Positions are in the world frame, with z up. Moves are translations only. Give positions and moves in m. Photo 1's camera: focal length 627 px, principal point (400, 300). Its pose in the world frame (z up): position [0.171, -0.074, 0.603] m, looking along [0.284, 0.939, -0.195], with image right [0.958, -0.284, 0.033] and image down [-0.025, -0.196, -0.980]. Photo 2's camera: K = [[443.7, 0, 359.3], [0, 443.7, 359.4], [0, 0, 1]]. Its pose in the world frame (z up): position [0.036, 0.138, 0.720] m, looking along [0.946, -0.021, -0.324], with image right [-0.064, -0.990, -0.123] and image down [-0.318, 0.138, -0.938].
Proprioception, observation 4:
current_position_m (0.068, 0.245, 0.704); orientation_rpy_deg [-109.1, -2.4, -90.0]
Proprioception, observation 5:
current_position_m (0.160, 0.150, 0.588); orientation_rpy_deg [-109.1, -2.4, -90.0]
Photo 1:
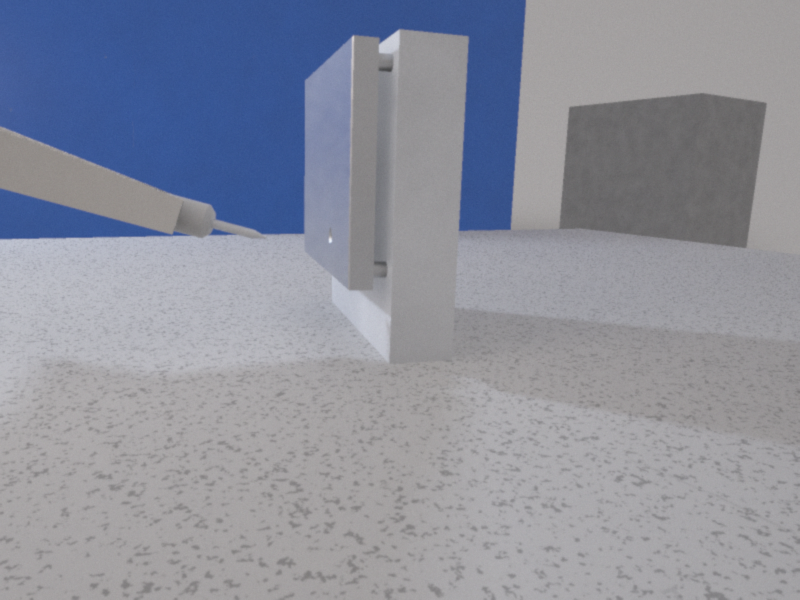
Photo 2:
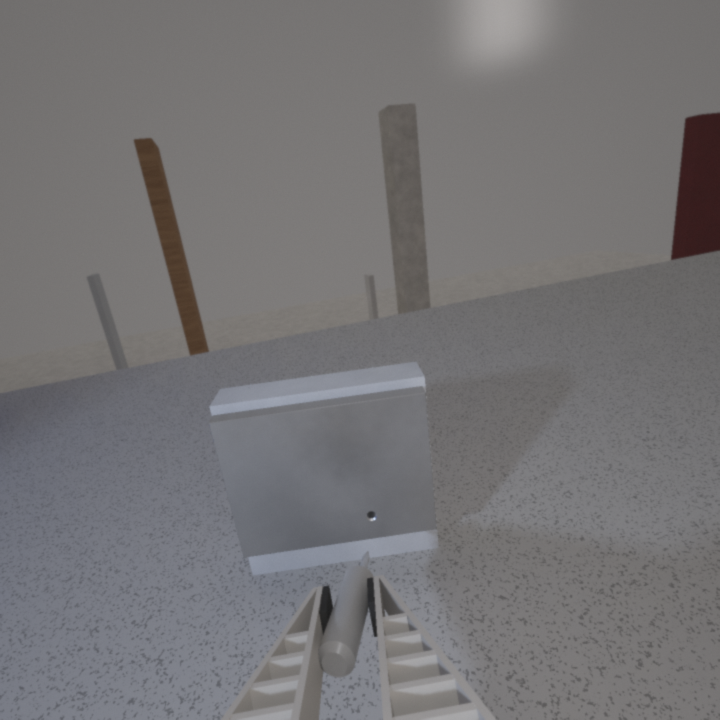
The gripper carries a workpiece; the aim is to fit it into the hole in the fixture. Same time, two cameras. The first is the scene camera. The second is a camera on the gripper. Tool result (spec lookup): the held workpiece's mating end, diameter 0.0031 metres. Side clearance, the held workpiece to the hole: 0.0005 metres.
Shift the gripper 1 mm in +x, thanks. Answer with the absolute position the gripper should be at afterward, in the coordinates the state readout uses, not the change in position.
(0.161, 0.150, 0.588)
